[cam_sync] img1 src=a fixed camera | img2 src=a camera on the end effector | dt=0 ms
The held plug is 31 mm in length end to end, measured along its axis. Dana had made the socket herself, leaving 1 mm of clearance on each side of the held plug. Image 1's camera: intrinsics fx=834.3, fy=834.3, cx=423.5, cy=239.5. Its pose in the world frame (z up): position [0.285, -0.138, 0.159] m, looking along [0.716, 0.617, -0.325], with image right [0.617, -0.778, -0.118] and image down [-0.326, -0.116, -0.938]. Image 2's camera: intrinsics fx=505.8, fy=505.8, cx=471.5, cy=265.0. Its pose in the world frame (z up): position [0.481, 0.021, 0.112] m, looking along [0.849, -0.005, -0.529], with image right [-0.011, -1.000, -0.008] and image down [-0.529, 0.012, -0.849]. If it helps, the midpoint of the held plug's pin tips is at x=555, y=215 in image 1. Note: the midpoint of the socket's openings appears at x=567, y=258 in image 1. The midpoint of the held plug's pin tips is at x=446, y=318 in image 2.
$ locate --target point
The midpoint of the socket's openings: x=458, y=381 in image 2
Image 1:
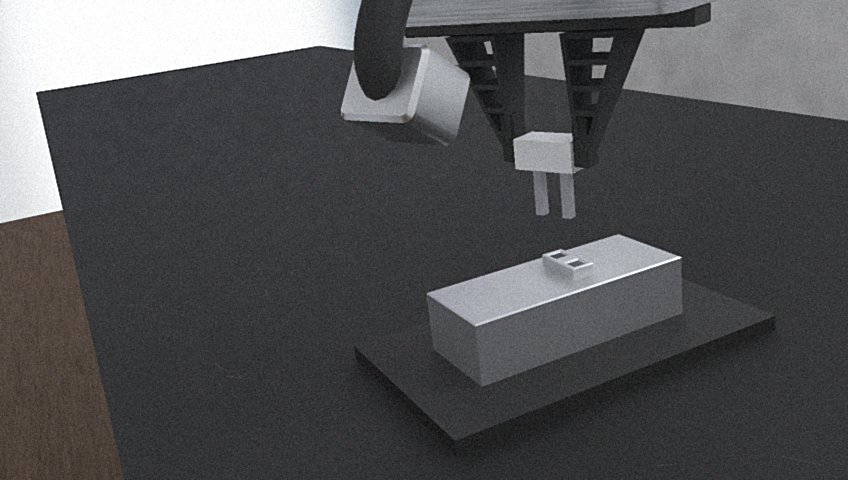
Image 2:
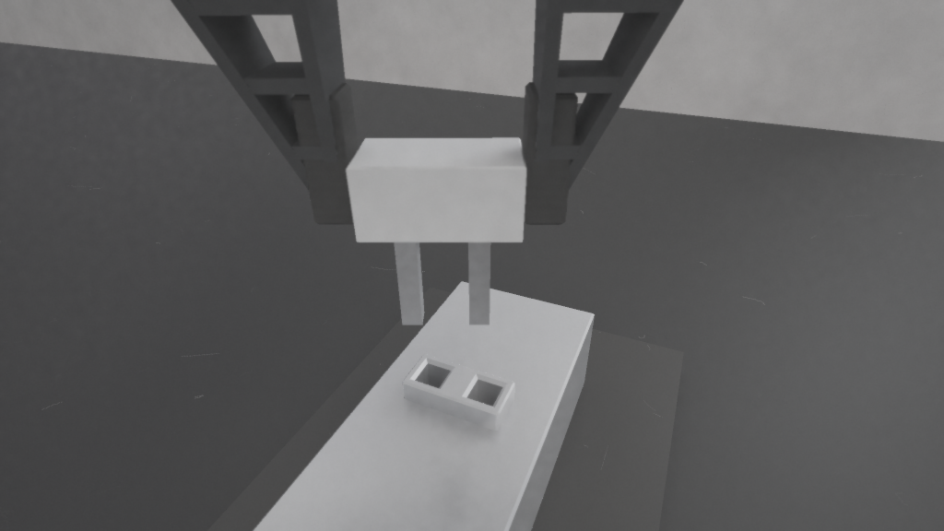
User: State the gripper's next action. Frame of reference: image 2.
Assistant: Turn the held plug 23 degrees clockwise, as seen from its rear end. Move the held plug 1.9 mm right and 3.4 mm away from the camera. Then push it straight in.
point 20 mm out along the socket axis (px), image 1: x=563, y=211
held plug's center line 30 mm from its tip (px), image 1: x=550, y=140
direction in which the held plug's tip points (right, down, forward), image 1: [0.12, 0.94, 0.33]
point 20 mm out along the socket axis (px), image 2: x=456, y=303
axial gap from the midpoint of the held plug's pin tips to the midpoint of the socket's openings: 19.1 mm
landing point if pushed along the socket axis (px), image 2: x=449, y=393
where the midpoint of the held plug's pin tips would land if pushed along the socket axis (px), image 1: x=558, y=260
